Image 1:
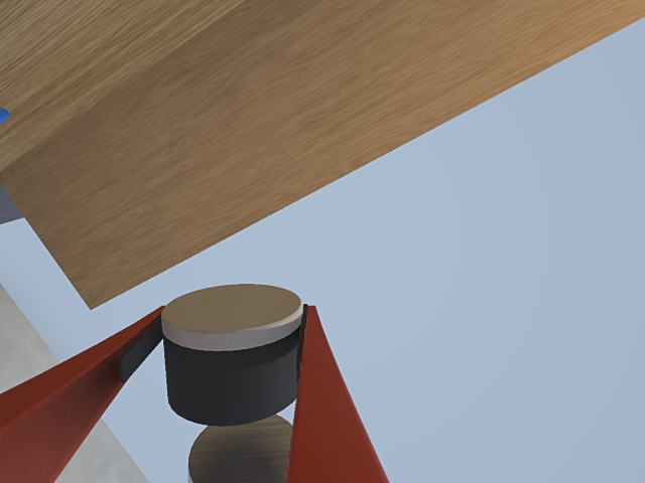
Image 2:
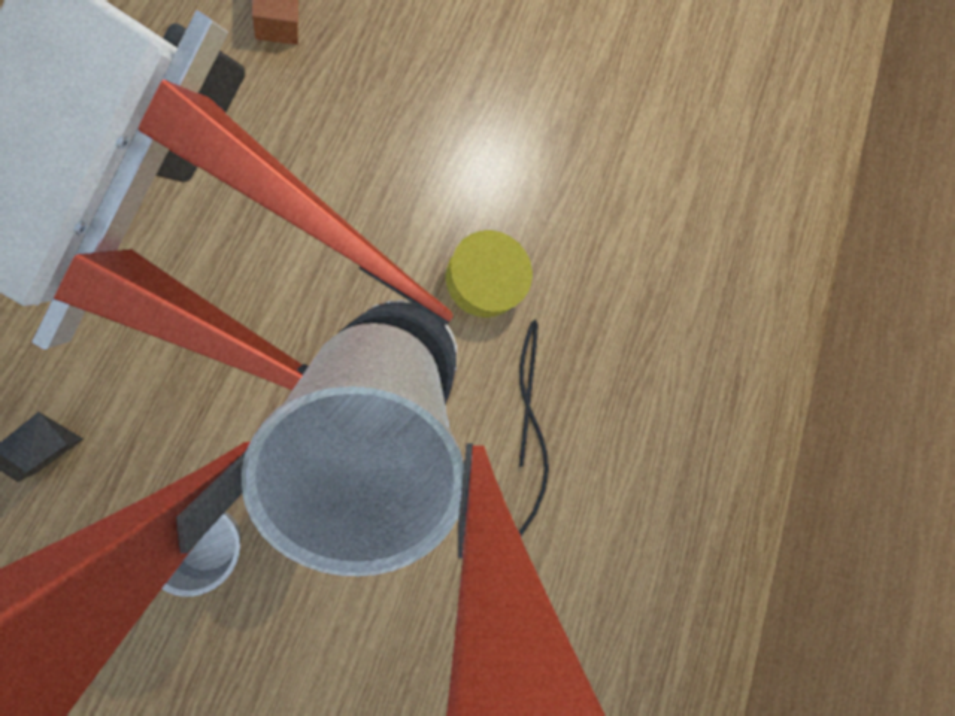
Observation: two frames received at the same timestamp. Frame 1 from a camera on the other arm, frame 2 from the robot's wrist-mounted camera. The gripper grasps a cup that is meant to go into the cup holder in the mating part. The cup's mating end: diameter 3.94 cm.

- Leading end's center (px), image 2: (375, 384)
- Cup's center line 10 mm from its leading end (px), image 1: (247, 473)
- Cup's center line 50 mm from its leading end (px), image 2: (358, 472)
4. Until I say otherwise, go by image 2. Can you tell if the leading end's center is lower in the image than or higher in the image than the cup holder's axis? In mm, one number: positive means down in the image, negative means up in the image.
-3
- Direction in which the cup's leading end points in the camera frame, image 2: [-0.08, -0.35, 0.93]
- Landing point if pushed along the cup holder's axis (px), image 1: (244, 387)
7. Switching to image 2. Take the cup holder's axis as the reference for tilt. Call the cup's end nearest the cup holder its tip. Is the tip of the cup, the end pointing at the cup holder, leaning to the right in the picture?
No
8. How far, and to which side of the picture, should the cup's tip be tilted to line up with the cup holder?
6° to the right
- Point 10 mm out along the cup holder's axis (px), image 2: (383, 382)
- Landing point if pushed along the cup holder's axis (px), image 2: (388, 365)
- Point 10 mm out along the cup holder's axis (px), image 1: (239, 411)
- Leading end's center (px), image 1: (247, 451)
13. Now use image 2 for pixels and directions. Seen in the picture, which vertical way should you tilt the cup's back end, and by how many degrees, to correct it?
Up, 9°
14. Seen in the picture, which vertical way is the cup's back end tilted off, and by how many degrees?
Down, 9°
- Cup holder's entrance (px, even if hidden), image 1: (237, 384)
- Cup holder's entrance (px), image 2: (388, 374)
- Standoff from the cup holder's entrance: 25 mm
